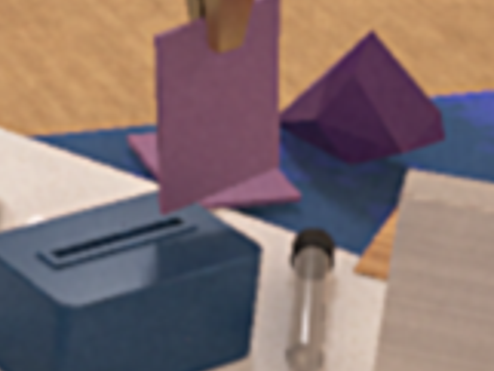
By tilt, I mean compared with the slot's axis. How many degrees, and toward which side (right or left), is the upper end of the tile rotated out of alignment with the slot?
6° to the left
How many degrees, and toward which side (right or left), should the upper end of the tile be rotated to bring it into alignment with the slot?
6° to the right
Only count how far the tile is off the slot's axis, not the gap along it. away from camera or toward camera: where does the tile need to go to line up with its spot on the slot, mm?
toward camera, 23 mm
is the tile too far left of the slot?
no
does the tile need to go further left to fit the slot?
yes
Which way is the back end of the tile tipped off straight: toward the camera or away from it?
The back end is tipped toward the camera.
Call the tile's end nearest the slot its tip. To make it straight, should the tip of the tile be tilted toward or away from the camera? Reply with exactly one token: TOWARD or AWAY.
TOWARD
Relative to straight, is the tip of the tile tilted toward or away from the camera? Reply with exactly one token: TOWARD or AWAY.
AWAY
